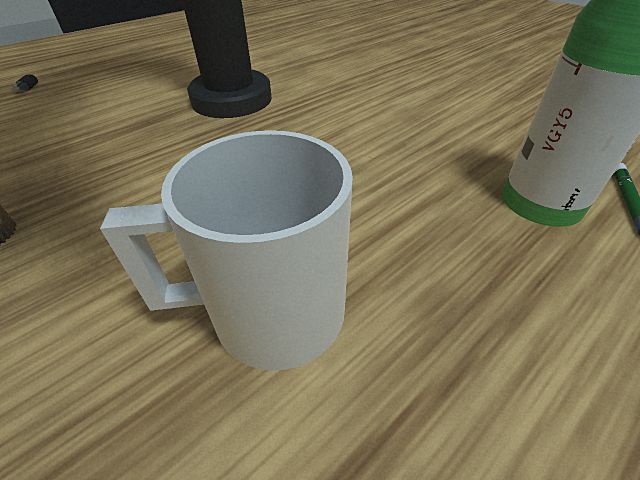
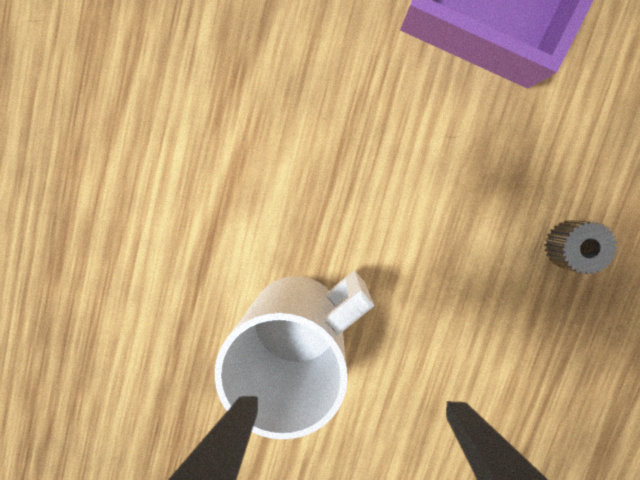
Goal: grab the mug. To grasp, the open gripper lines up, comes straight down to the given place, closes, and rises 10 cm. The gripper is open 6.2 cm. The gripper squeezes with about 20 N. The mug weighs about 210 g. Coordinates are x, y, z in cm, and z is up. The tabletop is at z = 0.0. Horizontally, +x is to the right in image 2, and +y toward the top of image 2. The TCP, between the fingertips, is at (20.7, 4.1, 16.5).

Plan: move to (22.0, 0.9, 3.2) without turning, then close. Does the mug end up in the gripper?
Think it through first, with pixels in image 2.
Open fingertips: (314, 337) and (400, 339)
Their height above the table: 3.2 cm
Way in: clear.
The fingers overlap it by 5.9 cm from their tips.
Width at the pads: 0.4 cm
Once gripped, the pads press on it about 10° from head-on.
Weight: about 210 g
Center of mass: (297, 334), 3.1 cm horizontally from the middle of where it's gripped
The pads can hold that.
Answer: Yes

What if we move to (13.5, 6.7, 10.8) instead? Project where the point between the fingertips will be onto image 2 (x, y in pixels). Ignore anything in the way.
(196, 284)

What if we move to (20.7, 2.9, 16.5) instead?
(349, 438)

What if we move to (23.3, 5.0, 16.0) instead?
(425, 372)

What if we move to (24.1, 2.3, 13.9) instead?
(430, 410)

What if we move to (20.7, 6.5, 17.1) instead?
(353, 342)

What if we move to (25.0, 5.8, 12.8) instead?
(446, 318)

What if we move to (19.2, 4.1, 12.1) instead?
(312, 348)
